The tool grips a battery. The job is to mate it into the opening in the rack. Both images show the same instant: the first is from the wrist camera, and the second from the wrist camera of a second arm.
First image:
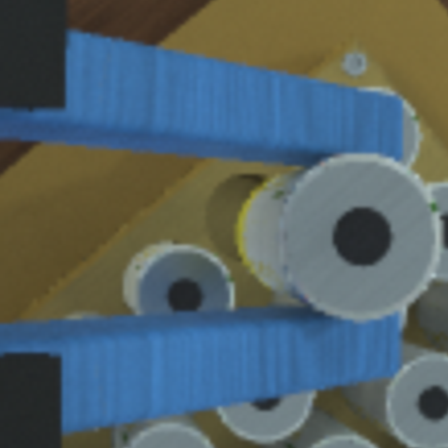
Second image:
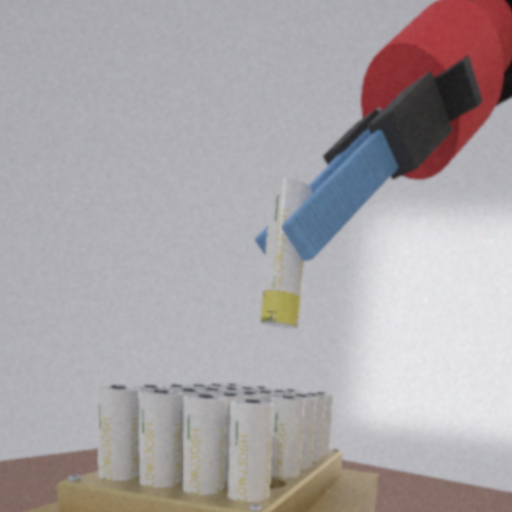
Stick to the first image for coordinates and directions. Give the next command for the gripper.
Swing the battery's back end 3 degrees to the right, pivoting on its tip. Move the battery 3.8 mm to the right and 3.7 mm toward the top of the picture. Then push it straight in.

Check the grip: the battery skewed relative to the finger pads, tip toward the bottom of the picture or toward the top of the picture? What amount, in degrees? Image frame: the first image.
0 degrees
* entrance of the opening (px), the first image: (248,217)
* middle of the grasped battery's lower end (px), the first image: (294,233)
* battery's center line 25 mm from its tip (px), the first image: (313,234)
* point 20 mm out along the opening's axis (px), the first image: (260,216)
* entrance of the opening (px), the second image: (268,483)
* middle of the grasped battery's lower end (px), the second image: (279,325)
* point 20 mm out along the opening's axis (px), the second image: (269,449)
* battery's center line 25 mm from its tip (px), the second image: (283,277)
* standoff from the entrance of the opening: 88.8 mm
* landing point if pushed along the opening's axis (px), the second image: (270,480)
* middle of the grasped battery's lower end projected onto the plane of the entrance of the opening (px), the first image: (233,233)

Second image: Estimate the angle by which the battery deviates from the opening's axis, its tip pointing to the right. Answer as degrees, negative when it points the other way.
-2

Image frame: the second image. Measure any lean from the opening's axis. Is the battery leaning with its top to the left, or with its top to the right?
Top to the right
